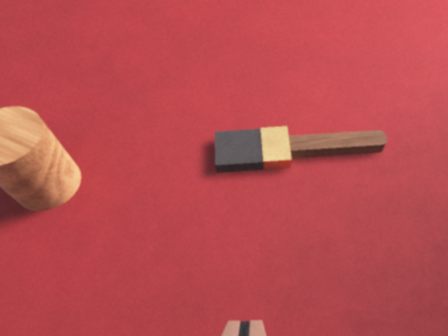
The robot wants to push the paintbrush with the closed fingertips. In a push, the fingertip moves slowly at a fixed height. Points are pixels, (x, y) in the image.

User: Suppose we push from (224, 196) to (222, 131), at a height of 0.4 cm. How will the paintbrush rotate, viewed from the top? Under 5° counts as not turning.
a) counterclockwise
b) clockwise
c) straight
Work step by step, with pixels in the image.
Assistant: In the image, it goes mostly up.
The center of mass is at (286, 147).
The push's line passes left of the center of mass.
Pushing up, left of the center of mass, turns it clockwise.
Answer: b
